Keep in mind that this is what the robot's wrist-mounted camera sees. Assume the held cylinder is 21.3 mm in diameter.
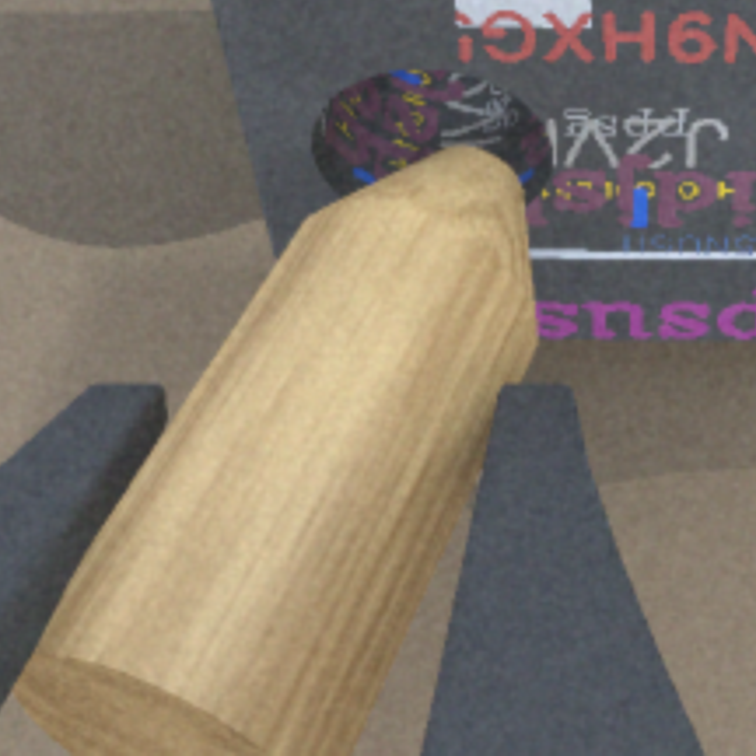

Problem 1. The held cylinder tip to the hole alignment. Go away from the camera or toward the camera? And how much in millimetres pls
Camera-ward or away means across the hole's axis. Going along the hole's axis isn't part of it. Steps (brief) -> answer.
Leading end at (477, 181), hole at (433, 154)
Gap along the axis ≈ 3.5 mm
Pushed straight in, it lands at (481, 151)
Its miss has a component of 9.0 px toward the camera
Scale that way ≈ 7.46 px/mm
Offset = 9.0 / 7.46 = 1.2 mm
Final answer: away, 1.2 mm
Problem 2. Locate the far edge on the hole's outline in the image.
(423, 229)
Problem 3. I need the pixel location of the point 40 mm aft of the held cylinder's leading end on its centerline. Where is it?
(236, 618)
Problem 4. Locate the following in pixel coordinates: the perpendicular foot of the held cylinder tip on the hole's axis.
(428, 184)
